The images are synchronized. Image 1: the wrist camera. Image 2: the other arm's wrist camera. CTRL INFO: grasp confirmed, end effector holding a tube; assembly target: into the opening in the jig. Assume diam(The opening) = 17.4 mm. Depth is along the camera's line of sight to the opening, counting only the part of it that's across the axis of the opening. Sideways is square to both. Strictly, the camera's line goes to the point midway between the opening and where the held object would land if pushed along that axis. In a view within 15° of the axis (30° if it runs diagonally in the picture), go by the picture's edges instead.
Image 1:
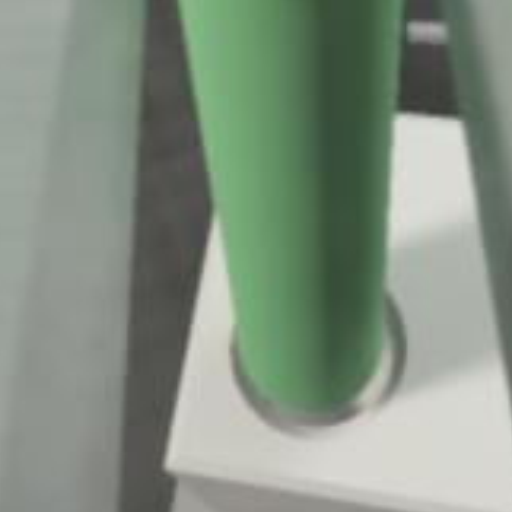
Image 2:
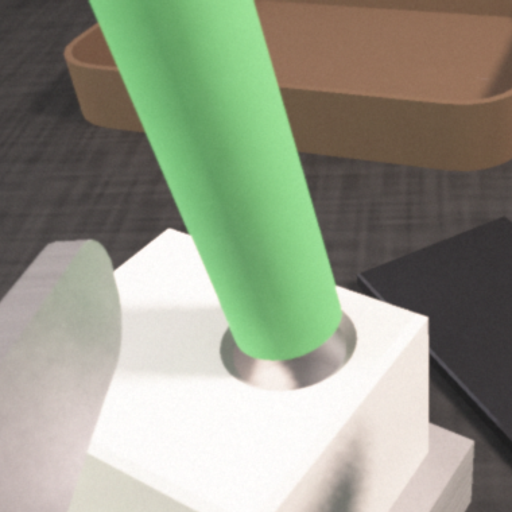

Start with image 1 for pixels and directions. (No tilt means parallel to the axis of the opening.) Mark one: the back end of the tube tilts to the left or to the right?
right

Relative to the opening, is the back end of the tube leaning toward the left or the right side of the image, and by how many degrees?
Toward the right side, 8 degrees
